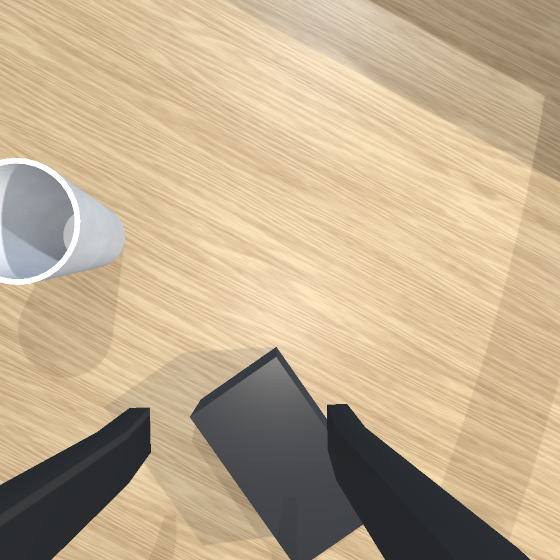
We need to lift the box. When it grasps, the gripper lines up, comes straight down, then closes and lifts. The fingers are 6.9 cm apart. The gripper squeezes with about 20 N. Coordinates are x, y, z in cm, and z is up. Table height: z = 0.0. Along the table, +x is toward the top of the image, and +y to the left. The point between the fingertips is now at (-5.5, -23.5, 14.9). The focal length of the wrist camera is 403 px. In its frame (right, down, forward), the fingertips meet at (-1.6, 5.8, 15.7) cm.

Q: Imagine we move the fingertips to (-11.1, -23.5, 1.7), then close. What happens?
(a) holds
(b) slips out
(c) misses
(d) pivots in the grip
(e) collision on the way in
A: e

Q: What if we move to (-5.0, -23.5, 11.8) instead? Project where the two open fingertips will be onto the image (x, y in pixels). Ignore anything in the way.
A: (171, 392) and (319, 390)

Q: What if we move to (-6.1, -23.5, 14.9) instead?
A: (150, 445) and (327, 442)

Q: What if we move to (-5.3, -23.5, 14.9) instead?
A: (152, 424) and (328, 421)

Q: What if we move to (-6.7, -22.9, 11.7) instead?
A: (160, 428) and (307, 425)

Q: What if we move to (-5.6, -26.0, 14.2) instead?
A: (217, 424) and (386, 421)

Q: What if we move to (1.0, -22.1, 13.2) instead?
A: (129, 263) and (290, 261)

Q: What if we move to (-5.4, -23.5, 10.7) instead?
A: (177, 394) and (317, 392)
